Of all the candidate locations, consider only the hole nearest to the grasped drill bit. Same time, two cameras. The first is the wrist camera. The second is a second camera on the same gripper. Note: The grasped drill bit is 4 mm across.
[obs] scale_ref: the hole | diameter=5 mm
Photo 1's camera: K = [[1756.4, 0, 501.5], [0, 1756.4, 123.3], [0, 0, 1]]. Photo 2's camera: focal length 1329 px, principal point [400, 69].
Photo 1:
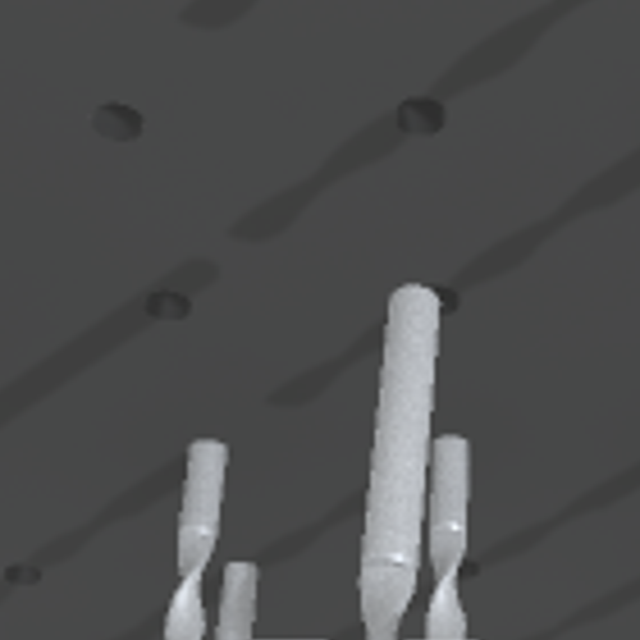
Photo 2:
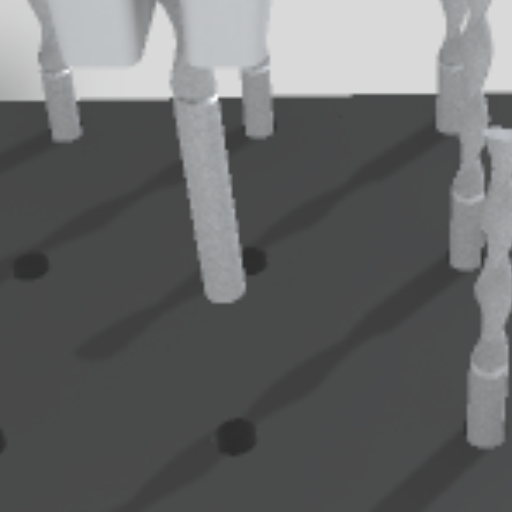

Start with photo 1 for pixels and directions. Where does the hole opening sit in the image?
[420, 116]
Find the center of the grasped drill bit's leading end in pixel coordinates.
[415, 297]
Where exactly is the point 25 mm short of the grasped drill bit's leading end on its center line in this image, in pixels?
[388, 576]
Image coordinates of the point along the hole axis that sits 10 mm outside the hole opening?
[416, 202]
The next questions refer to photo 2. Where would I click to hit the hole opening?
[236, 436]
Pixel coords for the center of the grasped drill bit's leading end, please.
[225, 292]
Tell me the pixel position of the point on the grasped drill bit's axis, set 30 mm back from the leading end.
[186, 42]
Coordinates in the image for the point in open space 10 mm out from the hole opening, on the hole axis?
[229, 374]
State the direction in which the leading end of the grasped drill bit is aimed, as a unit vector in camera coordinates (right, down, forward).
[0.04, 0.82, 0.58]
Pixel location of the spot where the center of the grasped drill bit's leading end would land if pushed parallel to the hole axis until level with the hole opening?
[239, 429]
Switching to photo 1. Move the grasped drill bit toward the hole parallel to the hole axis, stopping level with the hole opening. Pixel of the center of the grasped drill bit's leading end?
[423, 109]
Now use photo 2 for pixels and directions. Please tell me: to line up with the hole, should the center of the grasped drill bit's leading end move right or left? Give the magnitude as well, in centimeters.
0.0 cm
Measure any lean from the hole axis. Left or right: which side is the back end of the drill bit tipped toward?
Left
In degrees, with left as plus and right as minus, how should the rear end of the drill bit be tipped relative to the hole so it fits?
-2°
